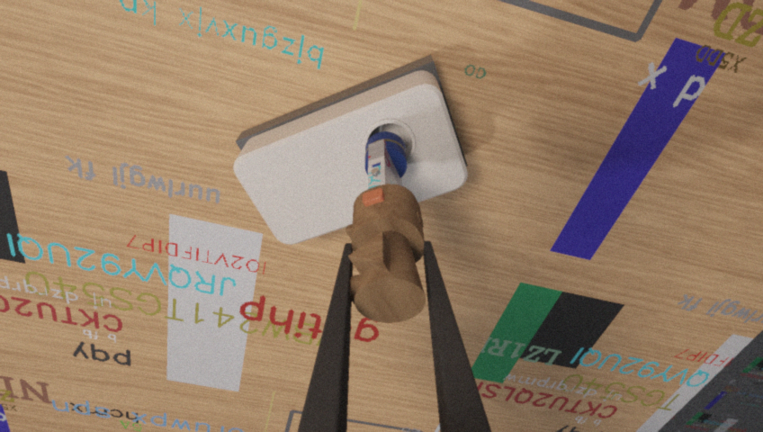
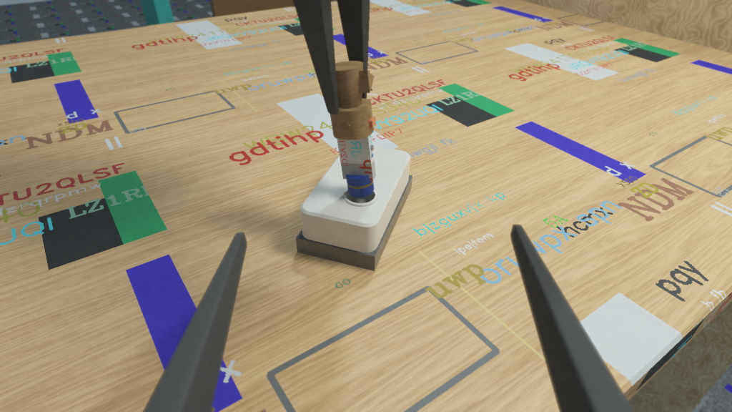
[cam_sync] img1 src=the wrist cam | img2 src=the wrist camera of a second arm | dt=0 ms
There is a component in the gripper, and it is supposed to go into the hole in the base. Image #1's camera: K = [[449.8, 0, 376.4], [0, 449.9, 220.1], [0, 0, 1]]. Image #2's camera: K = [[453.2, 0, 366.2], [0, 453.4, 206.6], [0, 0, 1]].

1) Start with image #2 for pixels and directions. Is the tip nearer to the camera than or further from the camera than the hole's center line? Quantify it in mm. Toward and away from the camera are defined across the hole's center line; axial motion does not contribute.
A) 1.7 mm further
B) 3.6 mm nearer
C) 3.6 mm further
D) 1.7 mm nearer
A

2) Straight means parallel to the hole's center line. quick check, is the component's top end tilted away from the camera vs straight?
yes

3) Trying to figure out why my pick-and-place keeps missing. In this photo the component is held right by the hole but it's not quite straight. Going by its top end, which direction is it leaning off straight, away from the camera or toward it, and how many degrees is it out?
Away from the camera, 6°

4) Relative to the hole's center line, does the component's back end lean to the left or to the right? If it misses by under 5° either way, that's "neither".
Left

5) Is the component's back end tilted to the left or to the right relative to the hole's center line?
Left

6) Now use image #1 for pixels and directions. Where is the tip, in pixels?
(385, 148)

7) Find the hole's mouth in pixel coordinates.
(389, 145)

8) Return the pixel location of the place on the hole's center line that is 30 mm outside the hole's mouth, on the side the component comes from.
(391, 182)

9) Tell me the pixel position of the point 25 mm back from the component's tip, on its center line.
(386, 189)

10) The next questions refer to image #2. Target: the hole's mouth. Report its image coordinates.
(360, 194)

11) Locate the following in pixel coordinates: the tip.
(361, 191)

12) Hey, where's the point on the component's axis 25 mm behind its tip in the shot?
(356, 151)

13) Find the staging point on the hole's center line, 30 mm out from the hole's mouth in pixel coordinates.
(361, 149)

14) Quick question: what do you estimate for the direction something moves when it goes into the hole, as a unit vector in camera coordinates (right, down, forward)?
[-0.02, 0.80, 0.59]

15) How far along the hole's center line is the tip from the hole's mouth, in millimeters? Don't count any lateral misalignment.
1.3 mm

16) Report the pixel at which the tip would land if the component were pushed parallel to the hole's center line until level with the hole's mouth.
(361, 192)

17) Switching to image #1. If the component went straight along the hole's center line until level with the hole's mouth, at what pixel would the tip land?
(385, 146)
